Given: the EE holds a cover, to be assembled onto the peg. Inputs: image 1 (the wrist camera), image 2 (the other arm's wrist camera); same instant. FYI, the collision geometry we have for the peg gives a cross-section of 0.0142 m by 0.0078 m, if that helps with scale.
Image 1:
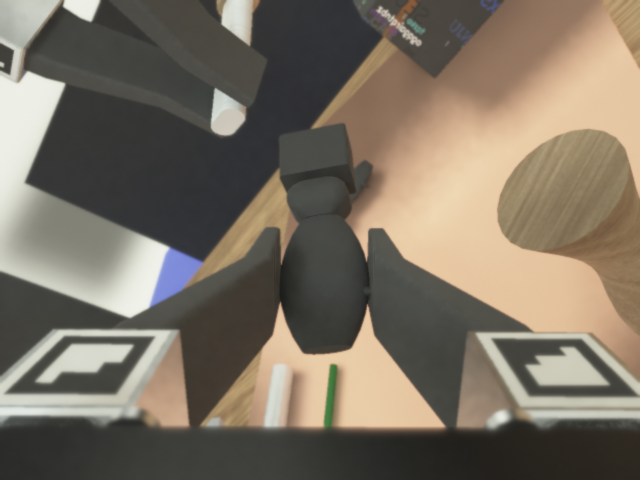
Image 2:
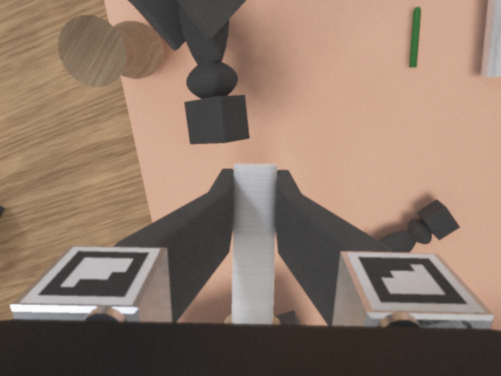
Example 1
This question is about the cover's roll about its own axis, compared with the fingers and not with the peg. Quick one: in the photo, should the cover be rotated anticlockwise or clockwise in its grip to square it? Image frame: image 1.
It should be rotated clockwise in its grip.

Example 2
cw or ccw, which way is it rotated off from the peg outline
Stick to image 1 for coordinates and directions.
cw

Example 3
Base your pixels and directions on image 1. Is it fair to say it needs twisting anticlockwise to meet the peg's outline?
Yes

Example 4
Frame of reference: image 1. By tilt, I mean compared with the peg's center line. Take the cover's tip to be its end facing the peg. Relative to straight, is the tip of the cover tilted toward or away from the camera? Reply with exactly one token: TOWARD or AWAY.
AWAY

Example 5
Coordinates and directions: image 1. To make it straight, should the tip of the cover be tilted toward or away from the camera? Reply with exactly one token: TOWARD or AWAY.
TOWARD

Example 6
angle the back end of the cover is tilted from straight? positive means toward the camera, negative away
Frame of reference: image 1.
+8°

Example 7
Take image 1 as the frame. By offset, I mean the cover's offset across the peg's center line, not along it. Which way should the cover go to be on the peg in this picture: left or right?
left
